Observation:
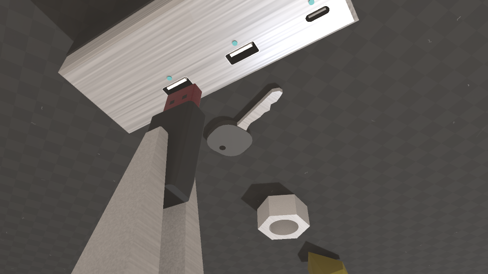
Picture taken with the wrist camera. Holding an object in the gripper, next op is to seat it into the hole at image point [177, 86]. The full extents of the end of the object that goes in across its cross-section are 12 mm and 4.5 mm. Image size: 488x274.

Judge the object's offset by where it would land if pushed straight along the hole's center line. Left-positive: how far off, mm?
-3.1 mm

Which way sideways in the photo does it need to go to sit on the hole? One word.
left

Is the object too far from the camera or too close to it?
Too close to the camera, by 14.8 mm.

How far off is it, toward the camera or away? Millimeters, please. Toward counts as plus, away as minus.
+14.8 mm

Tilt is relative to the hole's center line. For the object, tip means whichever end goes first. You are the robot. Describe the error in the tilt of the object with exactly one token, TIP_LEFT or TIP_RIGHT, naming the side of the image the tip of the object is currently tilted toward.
TIP_RIGHT
